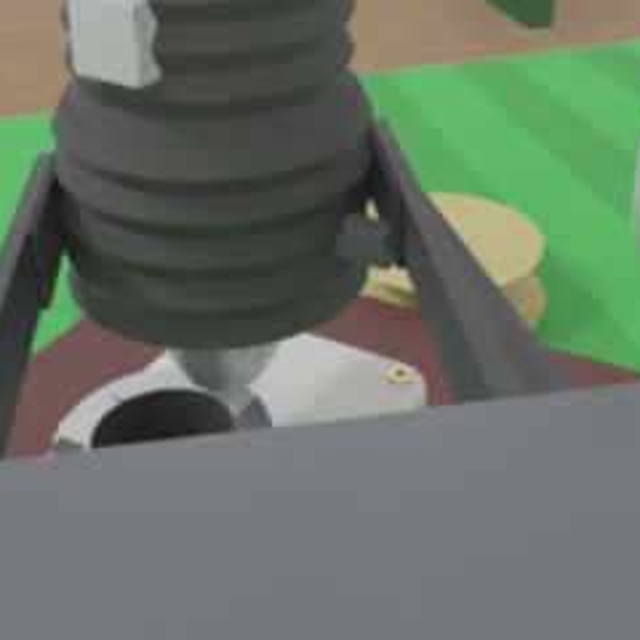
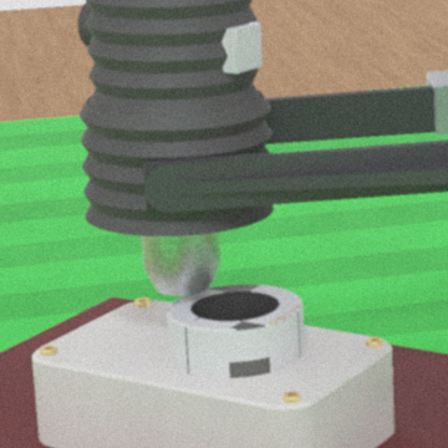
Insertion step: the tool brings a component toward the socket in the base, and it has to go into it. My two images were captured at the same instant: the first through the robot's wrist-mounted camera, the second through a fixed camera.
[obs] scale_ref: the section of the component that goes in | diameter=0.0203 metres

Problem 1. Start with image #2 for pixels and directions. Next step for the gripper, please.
Move the component 0.0131 m right and 0.0104 m towards the camera. Then slide it straight in.
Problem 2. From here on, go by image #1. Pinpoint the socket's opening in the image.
(162, 433)
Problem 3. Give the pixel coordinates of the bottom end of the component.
(224, 364)
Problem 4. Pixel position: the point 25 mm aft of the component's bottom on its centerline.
(219, 237)
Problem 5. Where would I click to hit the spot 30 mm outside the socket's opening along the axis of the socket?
(144, 269)
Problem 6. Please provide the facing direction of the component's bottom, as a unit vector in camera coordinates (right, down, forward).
[0.01, 0.92, 0.38]
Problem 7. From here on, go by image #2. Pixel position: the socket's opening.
(235, 306)
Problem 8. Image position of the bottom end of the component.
(183, 287)
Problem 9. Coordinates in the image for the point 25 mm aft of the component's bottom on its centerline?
(179, 195)
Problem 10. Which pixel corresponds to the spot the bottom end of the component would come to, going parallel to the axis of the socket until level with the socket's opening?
(183, 296)
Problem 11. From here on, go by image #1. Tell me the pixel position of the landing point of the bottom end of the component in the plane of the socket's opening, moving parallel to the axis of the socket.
(225, 377)
